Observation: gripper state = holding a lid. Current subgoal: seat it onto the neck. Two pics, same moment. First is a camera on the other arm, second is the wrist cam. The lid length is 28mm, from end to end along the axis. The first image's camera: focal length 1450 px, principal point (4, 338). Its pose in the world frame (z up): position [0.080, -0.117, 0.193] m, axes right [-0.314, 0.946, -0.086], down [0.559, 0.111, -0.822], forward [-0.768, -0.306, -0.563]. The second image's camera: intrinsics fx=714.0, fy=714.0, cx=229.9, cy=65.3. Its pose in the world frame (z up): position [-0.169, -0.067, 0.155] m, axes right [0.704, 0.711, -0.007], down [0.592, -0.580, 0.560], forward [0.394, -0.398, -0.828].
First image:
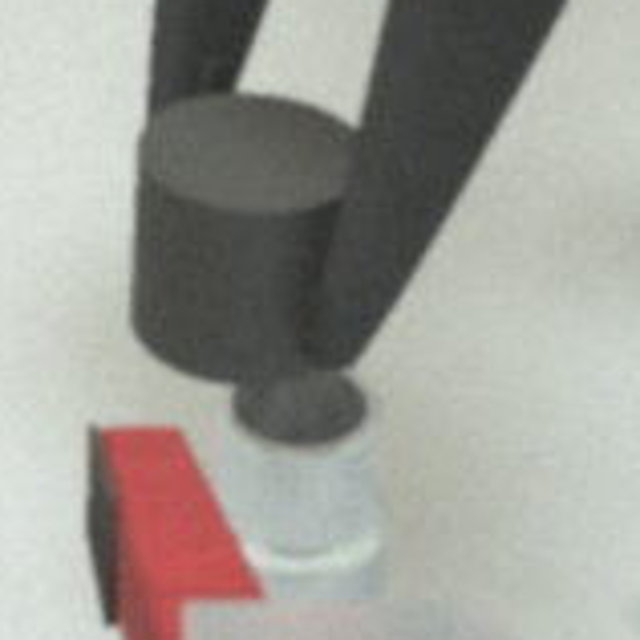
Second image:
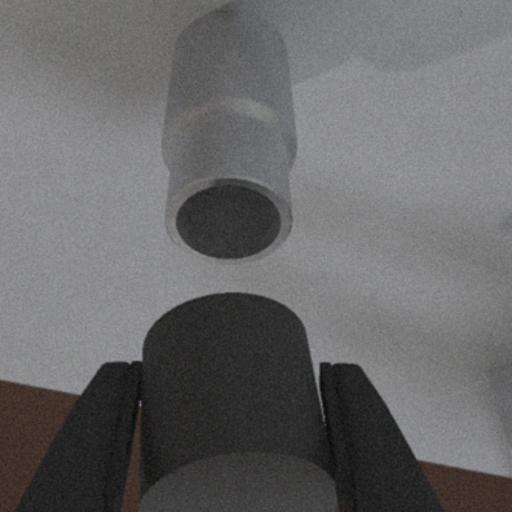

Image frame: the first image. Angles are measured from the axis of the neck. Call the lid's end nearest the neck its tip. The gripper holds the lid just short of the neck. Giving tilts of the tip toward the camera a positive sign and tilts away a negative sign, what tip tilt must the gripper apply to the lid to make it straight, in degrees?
+3.0°

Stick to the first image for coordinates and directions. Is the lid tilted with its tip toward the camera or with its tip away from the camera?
It's tilted 3.0° with its tip away from the camera.

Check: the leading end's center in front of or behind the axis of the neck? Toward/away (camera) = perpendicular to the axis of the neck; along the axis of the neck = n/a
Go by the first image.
In front

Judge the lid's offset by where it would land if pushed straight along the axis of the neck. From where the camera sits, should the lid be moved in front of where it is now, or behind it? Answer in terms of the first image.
behind

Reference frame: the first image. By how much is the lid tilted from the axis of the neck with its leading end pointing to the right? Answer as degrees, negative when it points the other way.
-4.4

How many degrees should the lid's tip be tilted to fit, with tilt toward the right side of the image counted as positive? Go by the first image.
4.4°
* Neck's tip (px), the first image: (298, 403)
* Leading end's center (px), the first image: (234, 319)
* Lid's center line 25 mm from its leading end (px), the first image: (250, 166)
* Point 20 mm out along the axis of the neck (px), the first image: (302, 291)
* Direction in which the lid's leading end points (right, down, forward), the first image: [0.02, 0.79, 0.62]
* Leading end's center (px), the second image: (225, 346)
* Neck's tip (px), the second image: (228, 223)
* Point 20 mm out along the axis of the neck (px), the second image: (227, 310)
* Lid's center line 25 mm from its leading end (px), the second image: (237, 489)
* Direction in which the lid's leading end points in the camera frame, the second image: [-0.08, -0.53, 0.84]
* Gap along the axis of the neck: 0.0192 m
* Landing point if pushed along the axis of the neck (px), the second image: (226, 263)
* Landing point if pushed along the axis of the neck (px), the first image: (234, 427)

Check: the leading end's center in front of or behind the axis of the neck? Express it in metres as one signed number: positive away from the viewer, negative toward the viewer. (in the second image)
0.0113

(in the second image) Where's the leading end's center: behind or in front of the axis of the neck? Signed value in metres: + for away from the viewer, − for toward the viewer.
0.0113
